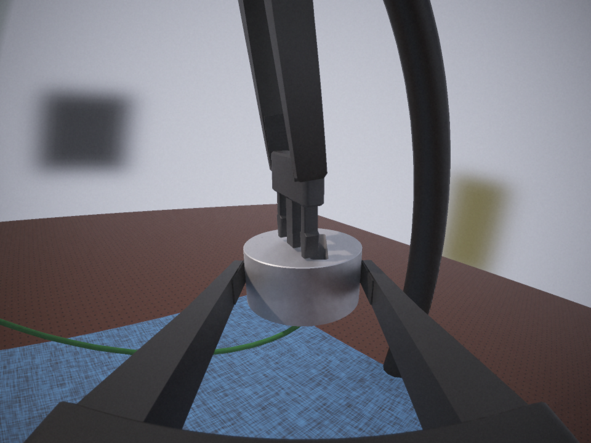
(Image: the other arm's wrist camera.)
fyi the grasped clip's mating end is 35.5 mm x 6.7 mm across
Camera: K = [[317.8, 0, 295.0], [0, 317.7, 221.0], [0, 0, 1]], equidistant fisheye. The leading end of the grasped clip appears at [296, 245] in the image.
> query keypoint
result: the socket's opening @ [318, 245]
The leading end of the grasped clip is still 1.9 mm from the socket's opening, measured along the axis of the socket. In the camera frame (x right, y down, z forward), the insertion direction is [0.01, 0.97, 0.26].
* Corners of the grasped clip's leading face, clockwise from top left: [277, 235], [289, 233], [318, 256], [304, 258]
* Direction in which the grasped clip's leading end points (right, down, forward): [0.02, 0.95, 0.30]
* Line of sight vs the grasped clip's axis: 68.1°
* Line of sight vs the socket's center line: 70.5°
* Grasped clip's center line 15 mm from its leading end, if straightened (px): [296, 214]
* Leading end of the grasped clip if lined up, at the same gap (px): [318, 241]
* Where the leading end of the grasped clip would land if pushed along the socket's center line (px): [296, 248]

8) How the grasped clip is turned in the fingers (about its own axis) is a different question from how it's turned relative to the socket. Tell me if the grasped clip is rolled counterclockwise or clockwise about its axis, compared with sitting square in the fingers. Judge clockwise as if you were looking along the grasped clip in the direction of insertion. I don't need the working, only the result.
Counterclockwise

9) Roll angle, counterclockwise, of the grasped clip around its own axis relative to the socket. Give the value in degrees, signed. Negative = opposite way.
26.4

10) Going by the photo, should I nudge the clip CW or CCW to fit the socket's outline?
Nudge it 26.4° CW.

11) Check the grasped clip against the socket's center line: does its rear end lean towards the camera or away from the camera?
Towards

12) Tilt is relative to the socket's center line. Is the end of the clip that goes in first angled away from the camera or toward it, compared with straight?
away

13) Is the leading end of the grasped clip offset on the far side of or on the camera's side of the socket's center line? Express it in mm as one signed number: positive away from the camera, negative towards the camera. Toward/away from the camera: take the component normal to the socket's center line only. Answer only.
-4.8

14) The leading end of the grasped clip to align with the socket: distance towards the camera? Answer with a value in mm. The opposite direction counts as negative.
-4.8
